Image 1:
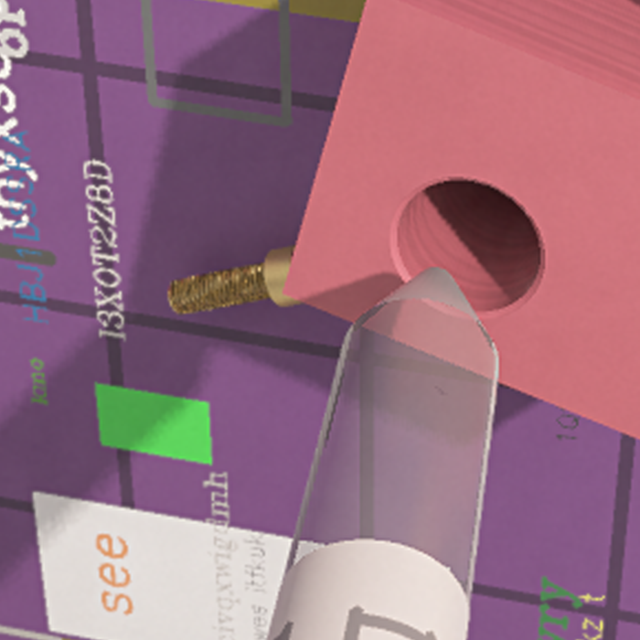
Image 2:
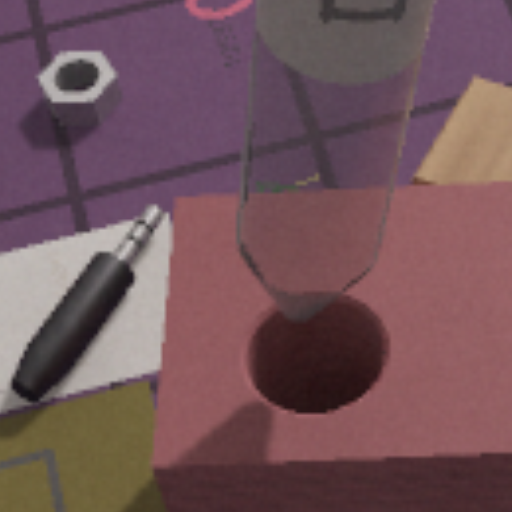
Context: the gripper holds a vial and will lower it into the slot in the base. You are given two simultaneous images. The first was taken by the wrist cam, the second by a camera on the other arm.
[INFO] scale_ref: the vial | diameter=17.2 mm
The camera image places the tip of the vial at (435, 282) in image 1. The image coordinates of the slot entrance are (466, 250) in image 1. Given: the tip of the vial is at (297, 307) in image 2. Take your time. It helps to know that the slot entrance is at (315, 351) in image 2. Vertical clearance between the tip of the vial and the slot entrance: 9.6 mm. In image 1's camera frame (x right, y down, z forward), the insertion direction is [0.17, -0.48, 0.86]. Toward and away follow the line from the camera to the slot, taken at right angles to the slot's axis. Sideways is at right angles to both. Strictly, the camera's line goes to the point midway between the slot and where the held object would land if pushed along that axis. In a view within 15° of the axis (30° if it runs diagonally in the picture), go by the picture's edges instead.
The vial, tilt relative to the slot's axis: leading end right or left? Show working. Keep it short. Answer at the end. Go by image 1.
Leading end at (435, 282)
50 mm back along its center line: (377, 591)
If it were straight, that would be at (279, 543)
The difference has a component of 108.8 px right
At about 11.01 px/mm, that's 108.8 / 11.01 = 9.9 mm
Its tail end leans asin(9.9 / 50) = 11° that way, so its leading end points left
Final answer: left
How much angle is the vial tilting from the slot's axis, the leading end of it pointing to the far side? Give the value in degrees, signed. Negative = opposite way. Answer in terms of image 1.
0
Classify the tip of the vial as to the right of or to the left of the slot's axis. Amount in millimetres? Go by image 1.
left, 1.2 mm
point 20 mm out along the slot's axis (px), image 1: (418, 332)
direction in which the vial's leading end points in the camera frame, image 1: [0.00, -0.58, 0.82]
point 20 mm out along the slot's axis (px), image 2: (298, 257)
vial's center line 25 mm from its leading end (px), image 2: (316, 185)
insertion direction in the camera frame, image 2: [0.06, 0.59, 0.81]
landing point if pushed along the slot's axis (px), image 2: (305, 350)
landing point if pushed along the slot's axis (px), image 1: (458, 244)
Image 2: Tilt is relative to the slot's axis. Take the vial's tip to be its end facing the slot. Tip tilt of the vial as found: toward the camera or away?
As found, the tip is tilted 4° away from the camera.
